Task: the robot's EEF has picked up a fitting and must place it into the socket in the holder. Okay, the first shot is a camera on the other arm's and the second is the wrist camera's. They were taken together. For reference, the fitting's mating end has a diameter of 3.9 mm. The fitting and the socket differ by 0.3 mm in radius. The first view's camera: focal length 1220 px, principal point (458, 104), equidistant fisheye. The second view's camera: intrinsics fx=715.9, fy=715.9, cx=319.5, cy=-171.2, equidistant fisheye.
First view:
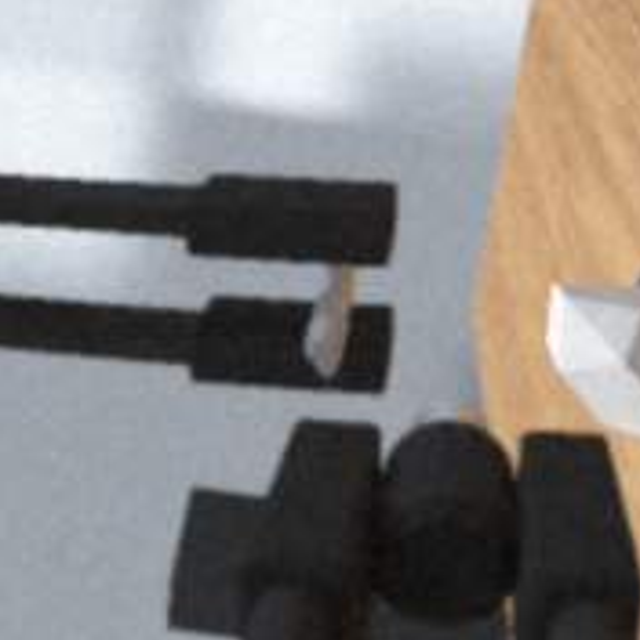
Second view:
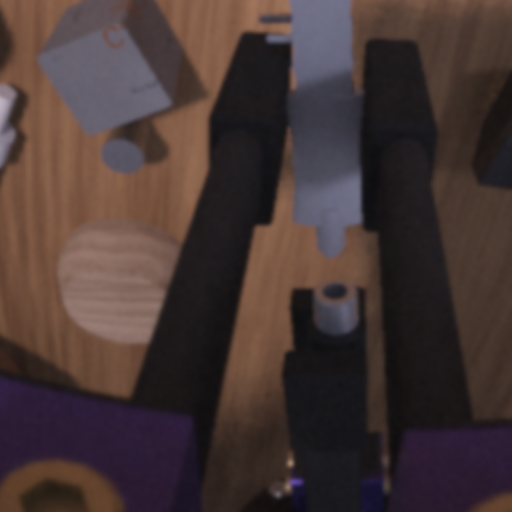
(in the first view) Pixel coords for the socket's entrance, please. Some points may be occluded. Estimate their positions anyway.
(451, 438)

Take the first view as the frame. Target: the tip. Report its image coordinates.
(322, 352)

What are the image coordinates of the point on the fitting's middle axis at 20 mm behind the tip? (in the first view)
(336, 297)

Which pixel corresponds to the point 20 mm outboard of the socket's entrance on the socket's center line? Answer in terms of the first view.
(455, 363)

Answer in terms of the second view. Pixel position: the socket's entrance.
(335, 291)

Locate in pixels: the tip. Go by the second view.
(330, 252)

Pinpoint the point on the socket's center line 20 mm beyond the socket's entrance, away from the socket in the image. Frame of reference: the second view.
(331, 201)

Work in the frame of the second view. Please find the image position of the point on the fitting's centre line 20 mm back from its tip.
(326, 139)

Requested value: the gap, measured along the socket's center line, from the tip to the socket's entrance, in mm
20.3 mm

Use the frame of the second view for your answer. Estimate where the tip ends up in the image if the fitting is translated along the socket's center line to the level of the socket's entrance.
(335, 345)

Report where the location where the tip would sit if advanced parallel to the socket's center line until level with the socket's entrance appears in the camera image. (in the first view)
(293, 426)

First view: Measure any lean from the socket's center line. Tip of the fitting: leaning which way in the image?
Right

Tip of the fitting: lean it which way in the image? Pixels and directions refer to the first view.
Left

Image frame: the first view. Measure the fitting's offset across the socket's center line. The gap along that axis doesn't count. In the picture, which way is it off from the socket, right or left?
left

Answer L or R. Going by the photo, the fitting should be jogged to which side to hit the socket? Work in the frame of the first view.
R
